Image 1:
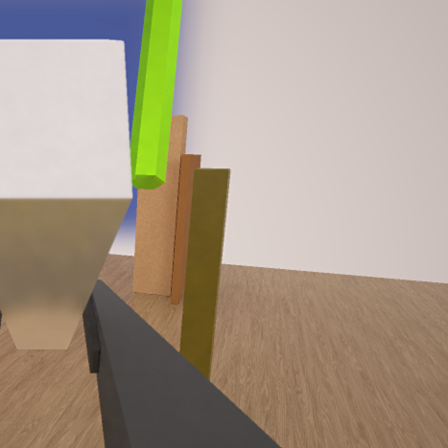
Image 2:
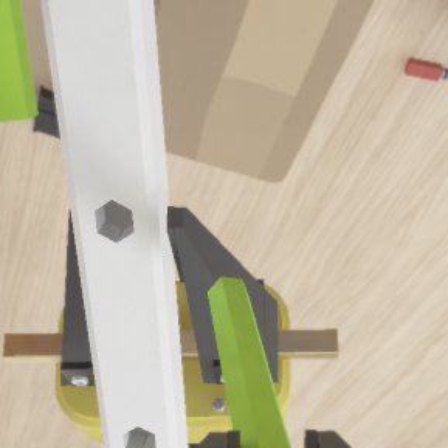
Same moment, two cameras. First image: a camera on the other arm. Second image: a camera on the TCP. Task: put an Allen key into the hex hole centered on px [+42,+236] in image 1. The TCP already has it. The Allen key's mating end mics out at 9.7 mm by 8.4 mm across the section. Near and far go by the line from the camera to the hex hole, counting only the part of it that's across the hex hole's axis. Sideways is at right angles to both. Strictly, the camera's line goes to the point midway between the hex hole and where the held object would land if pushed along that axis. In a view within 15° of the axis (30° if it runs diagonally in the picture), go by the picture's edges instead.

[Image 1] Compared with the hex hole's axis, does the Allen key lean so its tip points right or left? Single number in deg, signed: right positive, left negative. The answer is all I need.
-8
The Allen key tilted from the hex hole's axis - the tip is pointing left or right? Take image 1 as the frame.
Left
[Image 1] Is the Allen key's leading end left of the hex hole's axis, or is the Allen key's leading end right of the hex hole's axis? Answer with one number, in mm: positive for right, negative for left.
27.5
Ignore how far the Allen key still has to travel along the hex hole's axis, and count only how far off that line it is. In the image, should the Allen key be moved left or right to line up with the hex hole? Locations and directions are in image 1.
Left
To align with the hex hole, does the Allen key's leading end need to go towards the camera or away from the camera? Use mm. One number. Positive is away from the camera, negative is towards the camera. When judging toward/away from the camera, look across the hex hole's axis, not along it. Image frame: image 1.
11.6
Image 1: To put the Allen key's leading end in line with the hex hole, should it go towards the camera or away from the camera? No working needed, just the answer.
Away
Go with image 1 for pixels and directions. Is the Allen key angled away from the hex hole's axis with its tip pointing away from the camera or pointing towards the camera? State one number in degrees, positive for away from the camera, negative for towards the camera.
4
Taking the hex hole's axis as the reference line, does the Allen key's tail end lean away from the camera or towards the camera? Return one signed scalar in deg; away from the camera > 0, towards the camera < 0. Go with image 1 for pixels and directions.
-4
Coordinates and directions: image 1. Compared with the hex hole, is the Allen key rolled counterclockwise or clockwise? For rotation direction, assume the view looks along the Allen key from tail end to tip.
Counterclockwise
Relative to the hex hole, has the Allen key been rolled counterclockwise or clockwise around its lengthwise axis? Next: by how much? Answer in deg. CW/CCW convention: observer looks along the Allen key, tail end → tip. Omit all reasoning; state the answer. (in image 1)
17° counterclockwise
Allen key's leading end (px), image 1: [145, 183]
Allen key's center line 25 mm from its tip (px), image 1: [154, 95]
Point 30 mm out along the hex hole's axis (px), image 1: [42, 140]
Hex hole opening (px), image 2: [114, 221]
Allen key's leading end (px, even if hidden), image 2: [228, 293]
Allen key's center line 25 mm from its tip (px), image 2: [240, 345]
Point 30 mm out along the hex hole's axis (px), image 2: [88, 262]
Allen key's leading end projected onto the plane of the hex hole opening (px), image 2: [229, 281]
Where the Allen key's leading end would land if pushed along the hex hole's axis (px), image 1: [147, 216]
